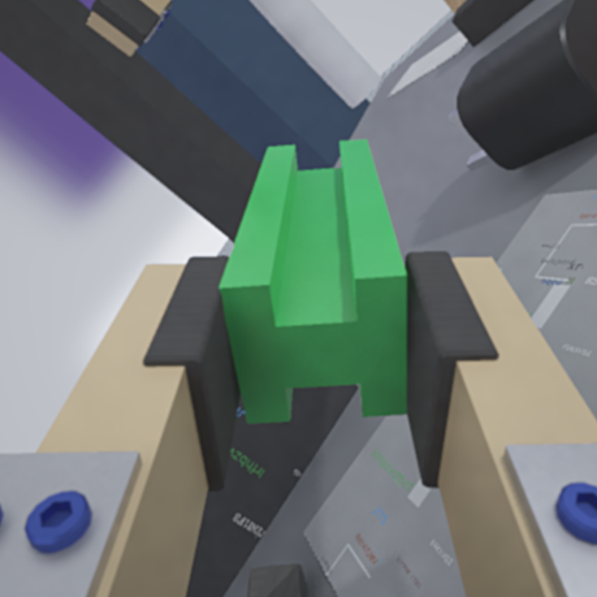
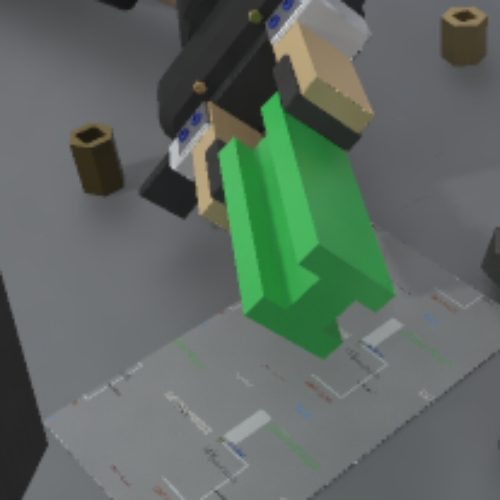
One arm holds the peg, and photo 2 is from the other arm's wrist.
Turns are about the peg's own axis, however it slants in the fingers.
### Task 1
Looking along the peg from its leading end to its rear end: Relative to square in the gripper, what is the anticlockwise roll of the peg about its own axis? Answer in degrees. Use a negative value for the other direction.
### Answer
-4
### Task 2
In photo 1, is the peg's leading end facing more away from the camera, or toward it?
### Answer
Away
